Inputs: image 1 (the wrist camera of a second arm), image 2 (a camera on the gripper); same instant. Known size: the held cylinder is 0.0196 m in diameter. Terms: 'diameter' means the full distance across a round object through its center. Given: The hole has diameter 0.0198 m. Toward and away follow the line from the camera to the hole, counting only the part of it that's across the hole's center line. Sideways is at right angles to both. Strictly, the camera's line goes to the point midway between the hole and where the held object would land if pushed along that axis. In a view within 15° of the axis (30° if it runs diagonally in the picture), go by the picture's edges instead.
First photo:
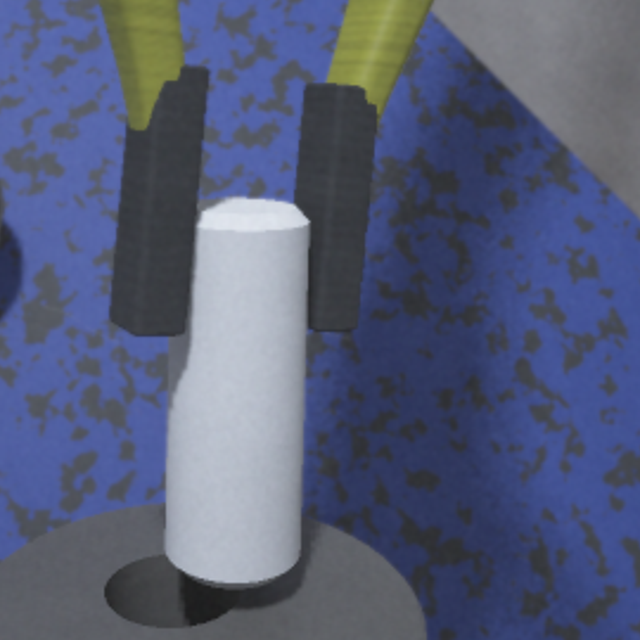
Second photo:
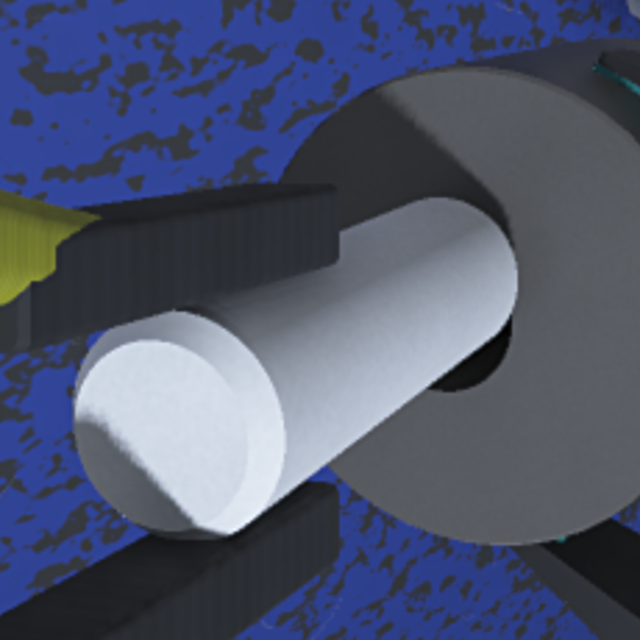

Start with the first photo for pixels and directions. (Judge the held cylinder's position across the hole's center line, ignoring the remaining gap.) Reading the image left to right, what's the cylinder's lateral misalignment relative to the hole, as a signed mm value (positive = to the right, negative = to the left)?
+8.6 mm
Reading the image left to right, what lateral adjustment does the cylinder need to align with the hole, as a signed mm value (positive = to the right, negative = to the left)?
-8.6 mm
